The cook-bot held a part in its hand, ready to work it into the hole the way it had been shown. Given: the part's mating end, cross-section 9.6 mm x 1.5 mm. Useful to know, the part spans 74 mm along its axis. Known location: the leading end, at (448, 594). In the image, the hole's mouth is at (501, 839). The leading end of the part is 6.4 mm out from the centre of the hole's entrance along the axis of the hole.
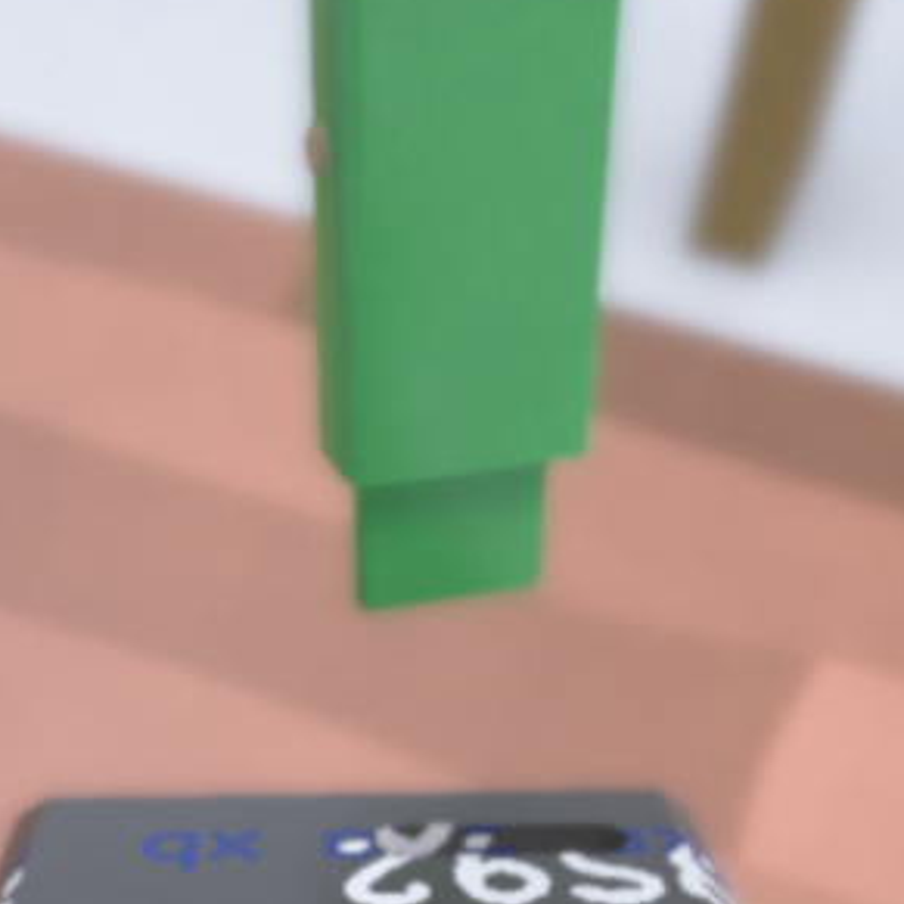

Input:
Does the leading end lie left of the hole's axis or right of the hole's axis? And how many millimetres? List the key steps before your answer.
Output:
Leading end at (448, 594), hole at (501, 839)
Gap along the axis ≈ 6.4 mm
Pushed straight in, it lands at (445, 717)
Its miss has a component of 58.3 px left
Scale that way ≈ 21.86 px/mm
Offset = 58.3 / 21.86 = 2.7 mm
So: 2.7 mm left
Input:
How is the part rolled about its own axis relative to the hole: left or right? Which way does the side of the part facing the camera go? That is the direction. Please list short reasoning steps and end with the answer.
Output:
Across its leading end, its midline runs from (360, 608) to (534, 581)
Matched to the hole, that would run from (356, 596) to (540, 593)
So it's rolled about 16° right
So: Right
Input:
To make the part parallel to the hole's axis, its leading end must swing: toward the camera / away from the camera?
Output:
Toward
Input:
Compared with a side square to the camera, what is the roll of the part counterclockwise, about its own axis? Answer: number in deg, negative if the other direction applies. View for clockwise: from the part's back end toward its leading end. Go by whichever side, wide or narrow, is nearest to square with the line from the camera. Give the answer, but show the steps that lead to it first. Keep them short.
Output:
Across its leading end, its midline runs from (360, 608) to (534, 581)
Square to the camera, that would run from (356, 593) to (541, 596)
So it's rolled about 21° counterclockwise
So: 21
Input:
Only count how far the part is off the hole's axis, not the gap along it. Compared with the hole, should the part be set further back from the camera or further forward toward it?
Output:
Further forward
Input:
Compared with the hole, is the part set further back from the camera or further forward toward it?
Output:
Further back
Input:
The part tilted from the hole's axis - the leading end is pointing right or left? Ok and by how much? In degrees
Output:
0 deg
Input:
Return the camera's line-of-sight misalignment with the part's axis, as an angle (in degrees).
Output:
63
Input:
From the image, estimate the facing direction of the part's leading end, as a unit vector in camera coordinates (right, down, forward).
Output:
[0.00, 0.84, 0.55]
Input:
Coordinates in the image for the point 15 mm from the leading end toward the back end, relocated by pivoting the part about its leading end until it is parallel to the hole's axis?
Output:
(456, 270)
